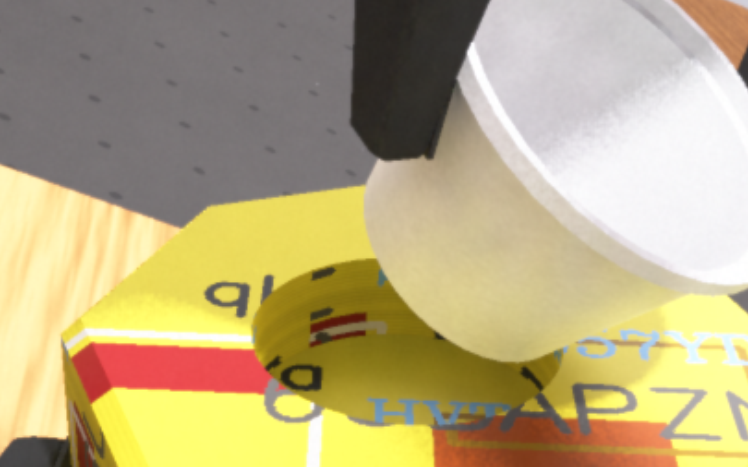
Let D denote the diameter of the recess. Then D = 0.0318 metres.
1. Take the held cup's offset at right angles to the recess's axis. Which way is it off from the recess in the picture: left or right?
Right
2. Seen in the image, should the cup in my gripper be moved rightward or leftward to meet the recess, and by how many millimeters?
Leftward, 5.5 mm
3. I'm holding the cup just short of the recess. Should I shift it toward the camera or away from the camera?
I should shift it toward the camera.
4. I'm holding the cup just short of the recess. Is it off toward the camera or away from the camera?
It's off away from the camera.
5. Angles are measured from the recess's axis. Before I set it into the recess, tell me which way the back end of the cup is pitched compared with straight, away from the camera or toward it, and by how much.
Toward the camera by 17°
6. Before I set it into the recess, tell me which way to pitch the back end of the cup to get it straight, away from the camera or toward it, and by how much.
Away from the camera by 17°
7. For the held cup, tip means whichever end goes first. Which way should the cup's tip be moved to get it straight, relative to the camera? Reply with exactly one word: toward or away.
toward
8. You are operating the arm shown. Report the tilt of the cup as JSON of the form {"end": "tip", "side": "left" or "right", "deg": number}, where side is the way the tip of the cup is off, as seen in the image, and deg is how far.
{"end": "tip", "side": "left", "deg": 32}
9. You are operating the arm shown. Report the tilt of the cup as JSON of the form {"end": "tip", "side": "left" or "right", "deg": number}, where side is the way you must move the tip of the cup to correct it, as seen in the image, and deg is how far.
{"end": "tip", "side": "right", "deg": 32}
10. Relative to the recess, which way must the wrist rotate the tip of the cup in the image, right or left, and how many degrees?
Right, 32 degrees
